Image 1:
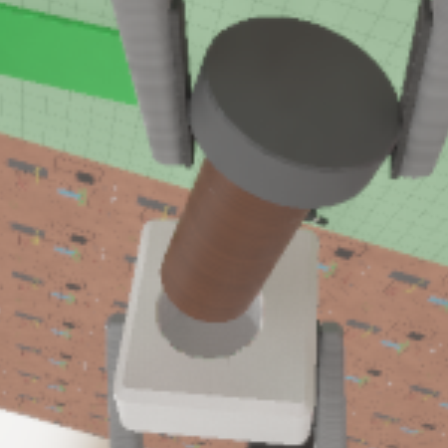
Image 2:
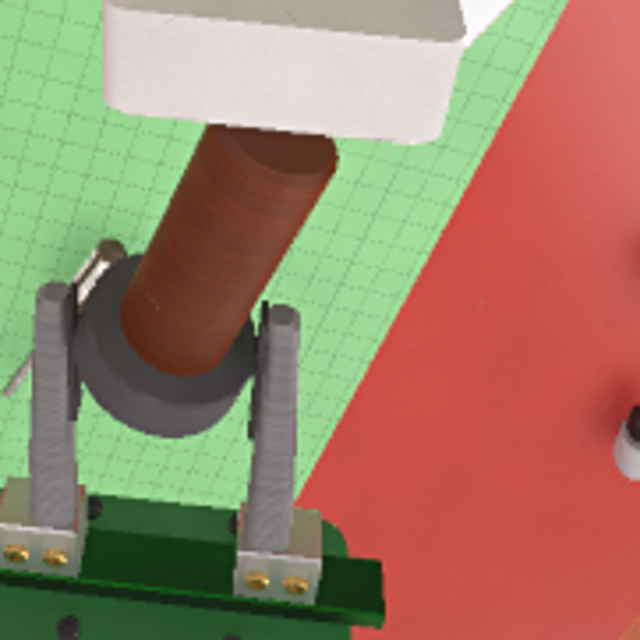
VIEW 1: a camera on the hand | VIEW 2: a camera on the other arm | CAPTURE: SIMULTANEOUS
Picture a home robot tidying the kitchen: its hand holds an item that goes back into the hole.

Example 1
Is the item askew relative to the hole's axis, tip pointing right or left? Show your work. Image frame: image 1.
Tip at (207, 281)
50 mm back along its center line: (288, 120)
If it were straight, that would be at (199, 108)
The difference has a component of 89.2 px right
At about 6.39 px/mm, that's 89.2 / 6.39 = 14.0 mm
Its back end leans asin(14.0 / 50) = 16° that way, so its tip points left
Answer: Left
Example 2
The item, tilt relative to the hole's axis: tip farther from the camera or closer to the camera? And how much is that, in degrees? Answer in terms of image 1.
2° farther
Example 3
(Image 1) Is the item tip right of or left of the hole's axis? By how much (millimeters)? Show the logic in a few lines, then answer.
Tip at (207, 281), hole at (210, 309)
Gap along the axis ≈ 15.0 mm
Pushed straight in, it lands at (209, 318)
Its miss has a component of 1.3 px left
Scale that way ≈ 4.54 px/mm
Offset = 1.3 / 4.54 = 0.3 mm
Answer: 0.3 mm left
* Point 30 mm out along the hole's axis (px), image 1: (206, 229)
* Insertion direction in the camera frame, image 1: [0.02, 0.61, 0.79]
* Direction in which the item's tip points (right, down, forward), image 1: [-0.26, 0.57, 0.78]
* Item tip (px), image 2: (279, 130)
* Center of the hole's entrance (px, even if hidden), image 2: (291, 38)
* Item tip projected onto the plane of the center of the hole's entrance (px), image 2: (290, 48)
